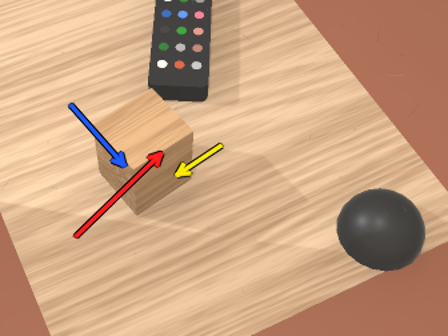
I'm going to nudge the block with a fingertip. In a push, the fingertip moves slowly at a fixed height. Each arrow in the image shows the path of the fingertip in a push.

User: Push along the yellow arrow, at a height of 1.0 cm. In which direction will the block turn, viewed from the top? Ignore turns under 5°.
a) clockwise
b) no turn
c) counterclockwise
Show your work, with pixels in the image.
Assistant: The push goes from (220, 145) to (177, 174).
In the image, it goes mostly left.
The center of mass is at (144, 152). Projected to the push's height, it's at (144, 167).
The push's line passes below the center of mass.
Pushing left, below the center of mass, turns it clockwise.
Answer: a
